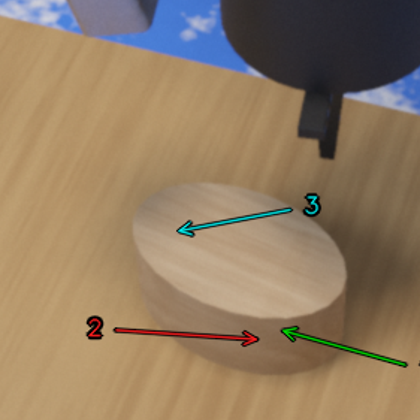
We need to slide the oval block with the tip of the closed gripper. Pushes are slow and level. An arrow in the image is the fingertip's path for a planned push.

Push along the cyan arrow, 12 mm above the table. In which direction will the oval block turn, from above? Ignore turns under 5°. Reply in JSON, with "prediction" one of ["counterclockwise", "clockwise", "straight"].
{"prediction": "counterclockwise"}
